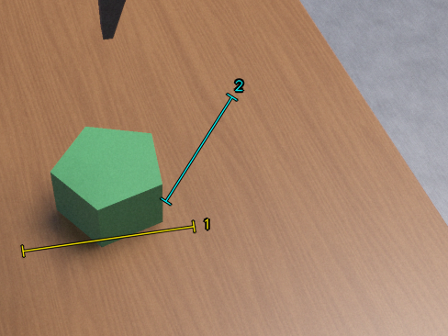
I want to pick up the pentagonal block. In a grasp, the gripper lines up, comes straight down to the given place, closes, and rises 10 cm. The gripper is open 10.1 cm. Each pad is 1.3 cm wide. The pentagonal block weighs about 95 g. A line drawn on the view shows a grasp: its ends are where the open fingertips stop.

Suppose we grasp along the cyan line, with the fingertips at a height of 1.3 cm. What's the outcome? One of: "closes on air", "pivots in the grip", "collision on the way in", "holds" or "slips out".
collision on the way in
